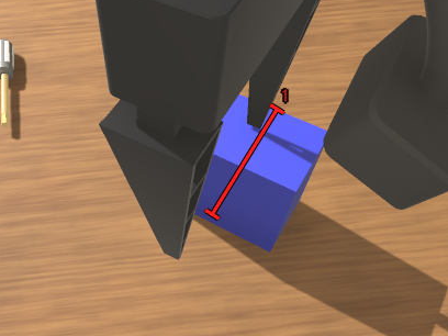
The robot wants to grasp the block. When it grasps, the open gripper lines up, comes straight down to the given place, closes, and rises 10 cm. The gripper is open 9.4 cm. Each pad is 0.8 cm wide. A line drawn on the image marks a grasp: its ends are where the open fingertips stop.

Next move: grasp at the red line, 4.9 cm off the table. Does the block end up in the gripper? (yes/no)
yes
